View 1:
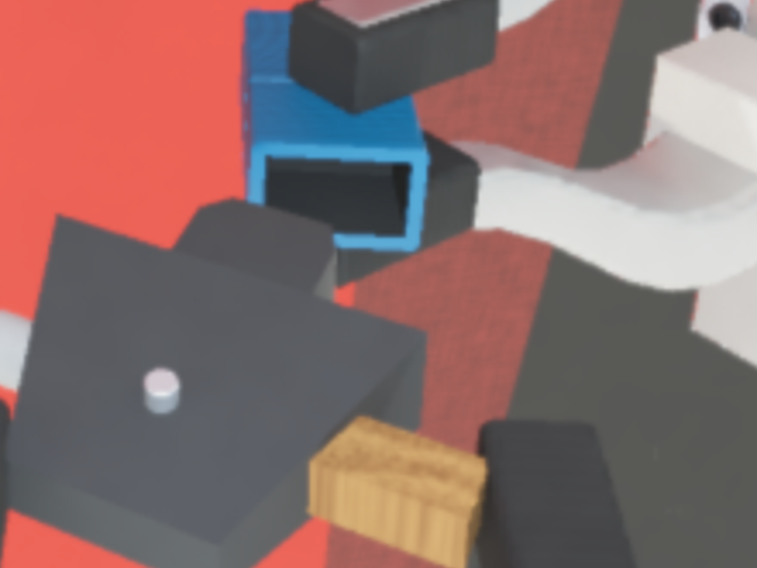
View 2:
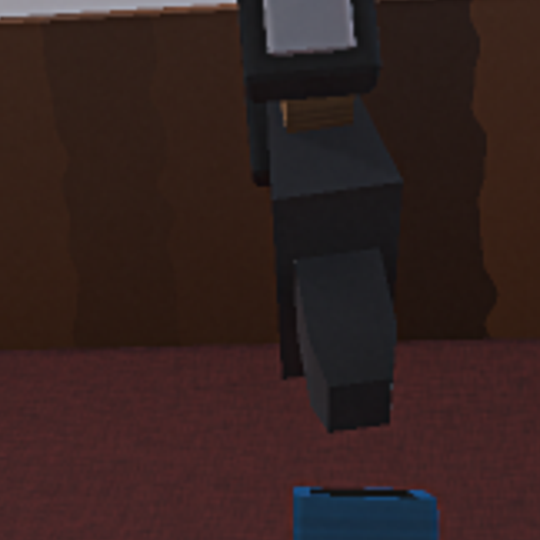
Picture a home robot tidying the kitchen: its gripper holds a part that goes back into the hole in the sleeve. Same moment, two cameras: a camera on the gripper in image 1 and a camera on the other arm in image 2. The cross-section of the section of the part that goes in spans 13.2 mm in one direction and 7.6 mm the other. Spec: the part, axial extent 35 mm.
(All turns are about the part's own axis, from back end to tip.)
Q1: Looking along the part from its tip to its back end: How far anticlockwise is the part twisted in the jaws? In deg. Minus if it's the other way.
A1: -2
